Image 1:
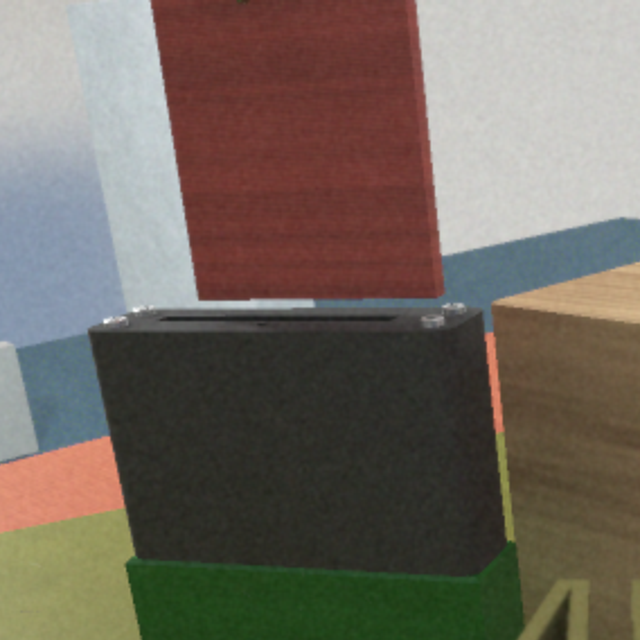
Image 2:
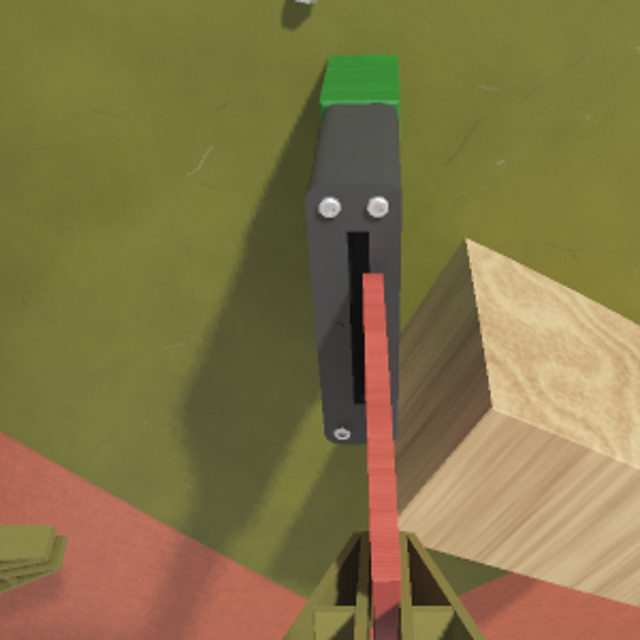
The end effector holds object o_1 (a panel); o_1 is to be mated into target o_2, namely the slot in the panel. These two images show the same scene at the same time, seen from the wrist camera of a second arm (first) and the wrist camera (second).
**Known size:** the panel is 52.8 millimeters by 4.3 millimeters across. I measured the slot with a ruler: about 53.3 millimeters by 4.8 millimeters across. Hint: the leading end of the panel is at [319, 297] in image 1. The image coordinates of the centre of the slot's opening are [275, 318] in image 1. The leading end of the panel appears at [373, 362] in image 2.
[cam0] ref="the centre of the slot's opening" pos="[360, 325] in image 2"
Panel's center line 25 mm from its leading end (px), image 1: [302, 168]
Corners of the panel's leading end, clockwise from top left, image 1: [198, 300], [209, 297], [445, 294], [436, 298]
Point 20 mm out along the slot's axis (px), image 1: [258, 216]
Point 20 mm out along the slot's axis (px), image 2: [358, 381]
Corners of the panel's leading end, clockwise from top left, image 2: [362, 273], [382, 273], [382, 435], [366, 435]
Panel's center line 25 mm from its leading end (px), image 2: [376, 436]
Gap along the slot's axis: 3.4 mm
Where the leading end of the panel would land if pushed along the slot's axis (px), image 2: [373, 353]
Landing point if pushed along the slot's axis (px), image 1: [321, 314]
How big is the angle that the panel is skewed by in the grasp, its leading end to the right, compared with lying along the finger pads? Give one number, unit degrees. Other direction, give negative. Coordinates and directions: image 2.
-2
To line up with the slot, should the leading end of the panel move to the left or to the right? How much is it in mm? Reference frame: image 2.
Left, 3.5 mm
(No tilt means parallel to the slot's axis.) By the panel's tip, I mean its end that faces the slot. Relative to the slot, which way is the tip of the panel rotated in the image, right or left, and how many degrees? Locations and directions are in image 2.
Left, 2 degrees
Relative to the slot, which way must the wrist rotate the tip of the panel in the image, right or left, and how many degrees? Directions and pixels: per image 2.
Right, 2 degrees
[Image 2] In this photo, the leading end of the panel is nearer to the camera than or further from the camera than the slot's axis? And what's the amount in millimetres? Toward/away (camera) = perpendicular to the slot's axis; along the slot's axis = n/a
Further, 8.7 mm
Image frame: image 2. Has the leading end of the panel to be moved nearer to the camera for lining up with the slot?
Yes
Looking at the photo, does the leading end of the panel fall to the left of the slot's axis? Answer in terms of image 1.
No
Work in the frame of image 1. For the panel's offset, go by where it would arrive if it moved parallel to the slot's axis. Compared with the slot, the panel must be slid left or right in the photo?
Left
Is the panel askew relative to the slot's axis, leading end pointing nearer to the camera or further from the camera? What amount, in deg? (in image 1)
Nearer, 2 deg
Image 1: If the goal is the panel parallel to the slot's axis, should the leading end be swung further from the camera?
Yes
